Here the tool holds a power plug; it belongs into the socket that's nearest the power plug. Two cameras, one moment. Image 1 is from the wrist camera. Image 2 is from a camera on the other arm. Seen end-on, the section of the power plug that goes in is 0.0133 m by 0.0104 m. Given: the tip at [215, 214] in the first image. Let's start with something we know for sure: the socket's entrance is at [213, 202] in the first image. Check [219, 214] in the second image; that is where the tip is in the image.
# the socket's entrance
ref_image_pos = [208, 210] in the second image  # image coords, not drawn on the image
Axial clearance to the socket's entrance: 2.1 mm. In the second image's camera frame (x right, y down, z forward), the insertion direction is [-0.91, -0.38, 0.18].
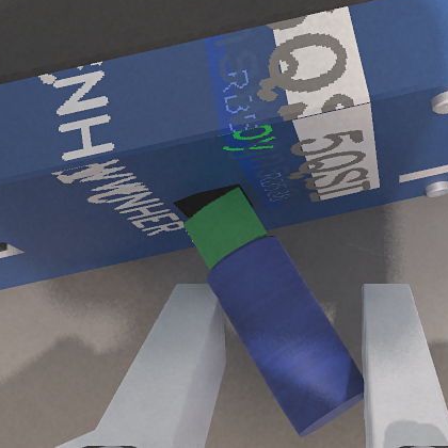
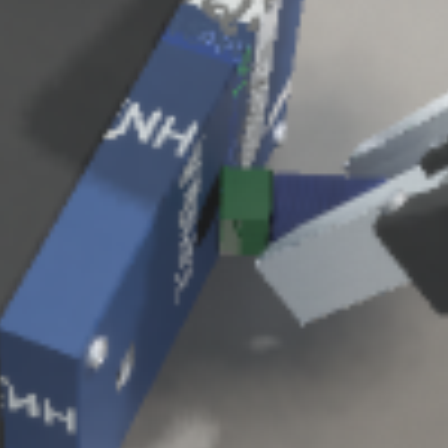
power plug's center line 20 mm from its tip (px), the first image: [277, 318]
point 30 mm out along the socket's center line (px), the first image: [245, 386]
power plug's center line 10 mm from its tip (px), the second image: [274, 217]
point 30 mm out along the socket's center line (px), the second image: [362, 266]
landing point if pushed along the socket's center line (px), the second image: [208, 210]
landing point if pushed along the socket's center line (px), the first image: [213, 202]
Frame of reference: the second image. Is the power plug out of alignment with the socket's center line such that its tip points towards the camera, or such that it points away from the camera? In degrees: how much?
12° towards
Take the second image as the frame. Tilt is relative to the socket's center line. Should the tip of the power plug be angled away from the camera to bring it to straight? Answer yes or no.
yes
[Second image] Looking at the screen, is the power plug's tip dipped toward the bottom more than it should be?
Yes
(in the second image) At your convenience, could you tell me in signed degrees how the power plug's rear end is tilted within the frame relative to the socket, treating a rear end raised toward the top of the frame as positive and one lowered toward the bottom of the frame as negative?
+16°
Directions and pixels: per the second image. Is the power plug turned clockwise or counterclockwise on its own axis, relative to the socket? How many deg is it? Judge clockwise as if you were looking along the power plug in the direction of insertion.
4° clockwise
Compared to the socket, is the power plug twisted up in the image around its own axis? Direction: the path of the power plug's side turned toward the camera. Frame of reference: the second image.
yes
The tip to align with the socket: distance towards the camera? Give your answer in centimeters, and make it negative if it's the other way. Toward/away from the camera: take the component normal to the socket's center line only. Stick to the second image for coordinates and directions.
0.0
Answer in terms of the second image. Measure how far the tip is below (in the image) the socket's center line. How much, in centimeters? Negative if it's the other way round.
0.0
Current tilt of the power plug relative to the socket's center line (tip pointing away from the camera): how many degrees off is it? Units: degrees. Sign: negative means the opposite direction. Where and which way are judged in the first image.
4
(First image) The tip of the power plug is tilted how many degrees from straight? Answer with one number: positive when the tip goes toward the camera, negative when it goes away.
-4°
